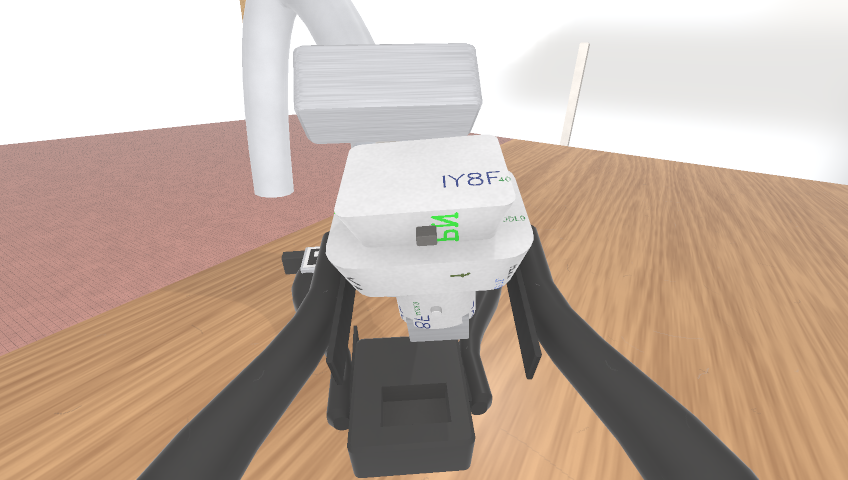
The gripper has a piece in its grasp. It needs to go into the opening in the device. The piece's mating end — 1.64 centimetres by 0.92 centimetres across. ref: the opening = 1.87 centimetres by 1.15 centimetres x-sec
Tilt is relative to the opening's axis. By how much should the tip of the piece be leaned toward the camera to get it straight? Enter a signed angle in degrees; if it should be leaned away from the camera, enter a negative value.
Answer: 6°

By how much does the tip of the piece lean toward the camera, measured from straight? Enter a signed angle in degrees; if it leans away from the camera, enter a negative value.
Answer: -6°

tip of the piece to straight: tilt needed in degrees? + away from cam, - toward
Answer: -6°

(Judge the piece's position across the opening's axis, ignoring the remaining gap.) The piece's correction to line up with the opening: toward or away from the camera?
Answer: Toward

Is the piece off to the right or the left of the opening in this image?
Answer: The right

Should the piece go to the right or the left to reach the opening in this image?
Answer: The left

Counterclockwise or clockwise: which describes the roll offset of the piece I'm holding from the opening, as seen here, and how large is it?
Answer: Clockwise, 4°.

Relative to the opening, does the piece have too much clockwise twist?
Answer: Yes.

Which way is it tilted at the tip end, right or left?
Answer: right

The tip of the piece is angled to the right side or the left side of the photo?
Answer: It is angled to the right side.

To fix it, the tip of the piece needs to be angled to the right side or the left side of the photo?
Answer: It needs to be angled to the left side.
